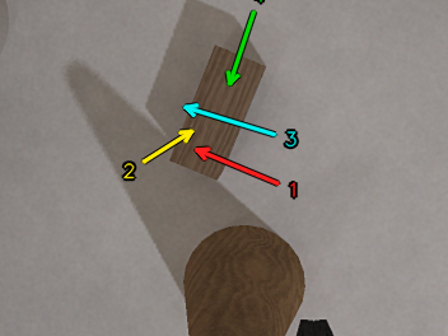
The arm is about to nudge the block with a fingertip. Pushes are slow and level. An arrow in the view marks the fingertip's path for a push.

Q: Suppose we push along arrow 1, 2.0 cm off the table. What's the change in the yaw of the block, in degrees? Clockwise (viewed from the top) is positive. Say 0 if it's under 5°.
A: 29
